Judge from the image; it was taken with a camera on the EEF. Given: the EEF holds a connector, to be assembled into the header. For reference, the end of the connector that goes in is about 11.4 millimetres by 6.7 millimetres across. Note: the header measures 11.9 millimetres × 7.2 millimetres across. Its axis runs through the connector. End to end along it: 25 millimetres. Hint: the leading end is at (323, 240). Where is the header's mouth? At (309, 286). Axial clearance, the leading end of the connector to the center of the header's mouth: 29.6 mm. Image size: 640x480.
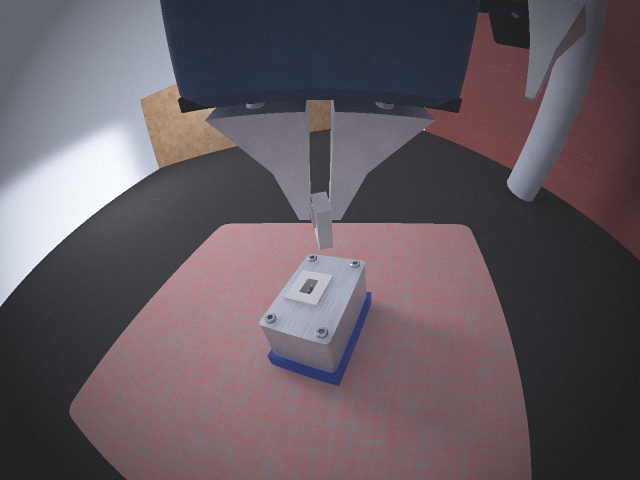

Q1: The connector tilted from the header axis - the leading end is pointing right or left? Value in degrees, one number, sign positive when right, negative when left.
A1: -2

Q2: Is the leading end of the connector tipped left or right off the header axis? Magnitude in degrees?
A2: left, 2°

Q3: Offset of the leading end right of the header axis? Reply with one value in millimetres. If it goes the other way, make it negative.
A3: 12.4

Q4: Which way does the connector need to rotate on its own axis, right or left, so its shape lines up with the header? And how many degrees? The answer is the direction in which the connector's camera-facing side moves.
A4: left, 33°

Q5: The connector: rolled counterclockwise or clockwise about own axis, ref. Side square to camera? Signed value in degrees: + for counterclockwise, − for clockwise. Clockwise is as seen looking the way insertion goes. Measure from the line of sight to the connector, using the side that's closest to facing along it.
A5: 9

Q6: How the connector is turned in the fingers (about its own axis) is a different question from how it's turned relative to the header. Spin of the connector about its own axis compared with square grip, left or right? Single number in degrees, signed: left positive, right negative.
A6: -11

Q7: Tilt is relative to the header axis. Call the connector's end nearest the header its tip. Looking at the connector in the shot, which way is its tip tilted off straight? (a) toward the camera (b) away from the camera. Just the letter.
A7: b

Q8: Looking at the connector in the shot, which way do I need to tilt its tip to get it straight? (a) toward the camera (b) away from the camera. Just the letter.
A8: a

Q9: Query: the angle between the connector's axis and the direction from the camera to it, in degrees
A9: 41°

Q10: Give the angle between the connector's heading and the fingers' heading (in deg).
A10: 4°

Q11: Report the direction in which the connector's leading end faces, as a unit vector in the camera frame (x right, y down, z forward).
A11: [0.06, 0.65, 0.76]

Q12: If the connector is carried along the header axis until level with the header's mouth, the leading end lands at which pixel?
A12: (330, 283)

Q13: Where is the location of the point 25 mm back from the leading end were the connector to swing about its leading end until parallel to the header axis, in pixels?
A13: (316, 194)
